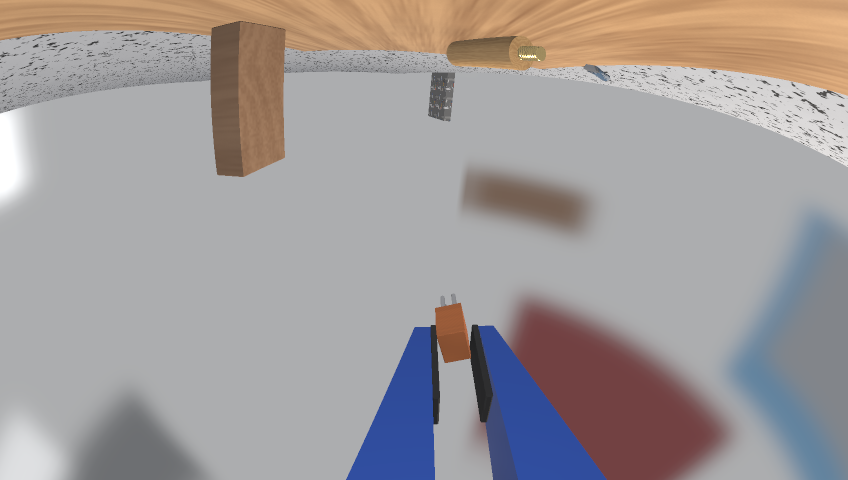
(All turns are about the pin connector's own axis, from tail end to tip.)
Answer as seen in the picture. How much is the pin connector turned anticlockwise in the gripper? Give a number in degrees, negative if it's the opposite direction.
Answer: 14
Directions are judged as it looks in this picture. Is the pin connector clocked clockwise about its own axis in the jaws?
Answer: no
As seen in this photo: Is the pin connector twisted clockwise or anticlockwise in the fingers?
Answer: anticlockwise
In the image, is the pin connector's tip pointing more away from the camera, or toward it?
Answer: away
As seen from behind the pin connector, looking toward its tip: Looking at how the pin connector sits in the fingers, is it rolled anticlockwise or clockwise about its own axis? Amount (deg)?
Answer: anticlockwise, 14°
